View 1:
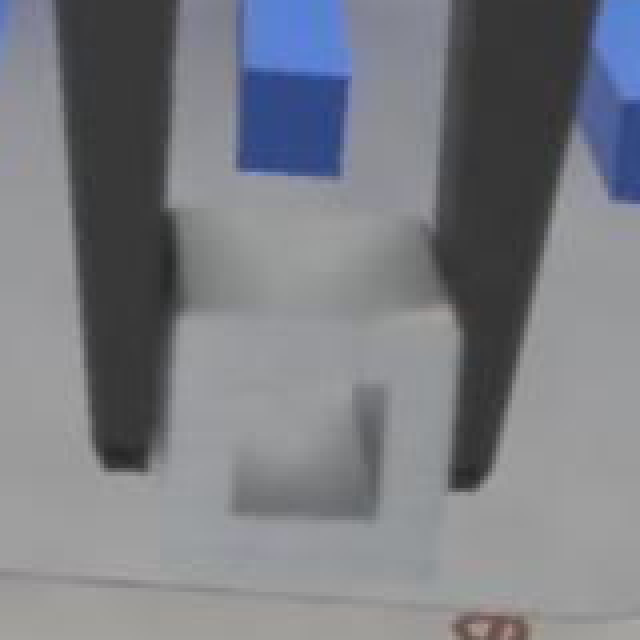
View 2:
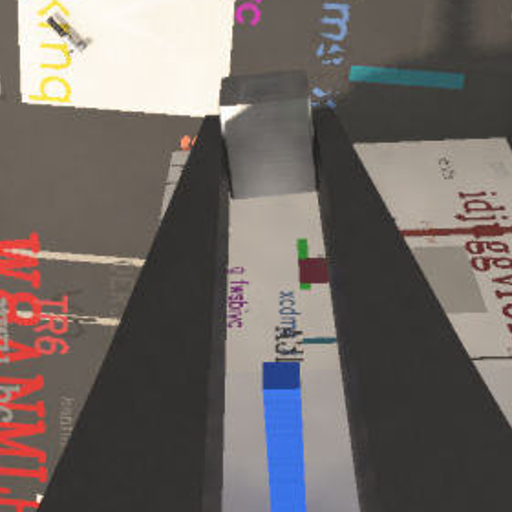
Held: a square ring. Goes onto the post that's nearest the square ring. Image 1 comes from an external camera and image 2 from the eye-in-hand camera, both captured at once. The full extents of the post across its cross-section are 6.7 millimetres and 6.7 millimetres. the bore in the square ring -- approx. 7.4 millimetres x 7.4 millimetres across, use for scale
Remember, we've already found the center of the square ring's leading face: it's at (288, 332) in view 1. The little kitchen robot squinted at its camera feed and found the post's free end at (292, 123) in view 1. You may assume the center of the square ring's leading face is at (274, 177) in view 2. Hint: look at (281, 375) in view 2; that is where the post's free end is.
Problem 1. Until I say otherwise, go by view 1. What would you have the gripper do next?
Swing the square ring's rear end 3 degrees to the left and 6 degrees toward the top of the picture, pivoting on its leading end. Shift the square ring 0.8 mm to the right and 2.8 mm toward the top of the picture. Then guide it straight on.
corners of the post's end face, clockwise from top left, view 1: (244, 67), (350, 76), (340, 179), (235, 170)
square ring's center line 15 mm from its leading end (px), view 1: (308, 443)
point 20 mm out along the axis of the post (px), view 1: (297, 195)
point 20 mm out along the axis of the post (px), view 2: (276, 286)
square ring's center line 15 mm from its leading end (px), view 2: (264, 91)
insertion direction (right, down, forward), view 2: [0.07, 0.90, 0.43]
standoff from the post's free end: 39.9 mm
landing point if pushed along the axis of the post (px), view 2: (284, 363)
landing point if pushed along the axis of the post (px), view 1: (279, 166)
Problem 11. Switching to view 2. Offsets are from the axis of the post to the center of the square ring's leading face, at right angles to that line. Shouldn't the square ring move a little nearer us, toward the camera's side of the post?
Yes
